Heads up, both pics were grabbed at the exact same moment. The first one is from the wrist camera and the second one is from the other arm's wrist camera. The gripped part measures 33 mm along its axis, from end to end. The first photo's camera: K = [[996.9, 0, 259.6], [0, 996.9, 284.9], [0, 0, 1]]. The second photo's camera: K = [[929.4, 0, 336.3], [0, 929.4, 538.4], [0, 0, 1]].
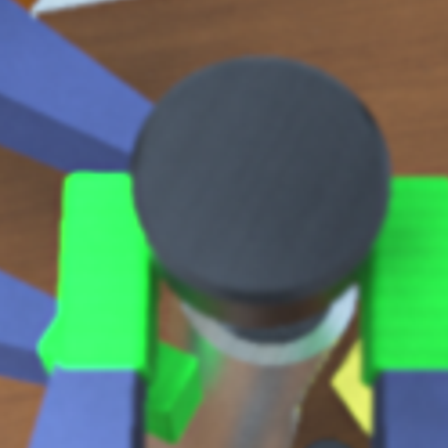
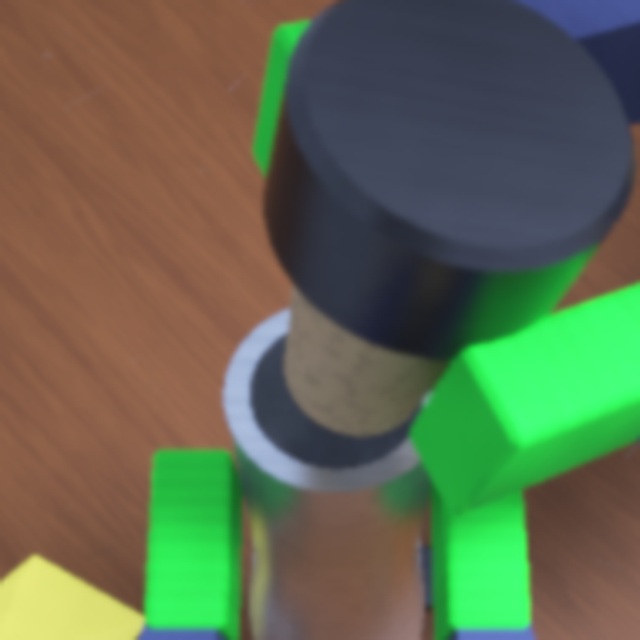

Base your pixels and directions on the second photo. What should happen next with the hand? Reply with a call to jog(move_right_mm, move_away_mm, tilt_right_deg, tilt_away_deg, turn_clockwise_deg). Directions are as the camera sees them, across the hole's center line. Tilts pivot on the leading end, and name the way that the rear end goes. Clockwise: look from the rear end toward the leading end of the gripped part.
jog(-1.7, 1.0, -12, 2, 0)
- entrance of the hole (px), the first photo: x=267, y=279
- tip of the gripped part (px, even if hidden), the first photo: x=259, y=269
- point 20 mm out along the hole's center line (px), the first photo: x=293, y=204
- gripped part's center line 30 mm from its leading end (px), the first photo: x=260, y=185
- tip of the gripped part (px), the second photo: x=354, y=372
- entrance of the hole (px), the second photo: x=336, y=391
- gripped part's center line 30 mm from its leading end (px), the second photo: x=455, y=143
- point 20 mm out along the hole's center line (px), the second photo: x=336, y=259
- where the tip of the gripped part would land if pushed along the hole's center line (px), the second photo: x=353, y=400
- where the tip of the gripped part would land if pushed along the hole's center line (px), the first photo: x=254, y=285

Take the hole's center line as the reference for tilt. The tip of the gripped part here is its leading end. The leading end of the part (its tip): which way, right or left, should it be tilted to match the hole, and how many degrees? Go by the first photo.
Left, 4.4°
